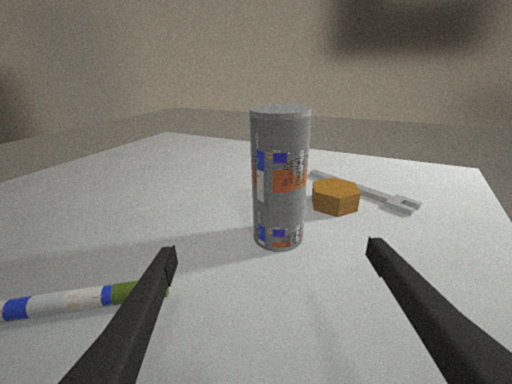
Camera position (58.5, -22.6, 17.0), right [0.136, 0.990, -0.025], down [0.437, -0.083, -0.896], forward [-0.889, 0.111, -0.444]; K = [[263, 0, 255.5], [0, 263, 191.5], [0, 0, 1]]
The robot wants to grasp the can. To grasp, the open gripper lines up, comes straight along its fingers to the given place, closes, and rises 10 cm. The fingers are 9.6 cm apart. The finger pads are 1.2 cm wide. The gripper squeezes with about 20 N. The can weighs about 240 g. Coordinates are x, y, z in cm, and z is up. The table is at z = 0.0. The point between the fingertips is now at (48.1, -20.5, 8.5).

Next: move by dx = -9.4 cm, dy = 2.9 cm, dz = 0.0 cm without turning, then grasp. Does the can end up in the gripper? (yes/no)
no
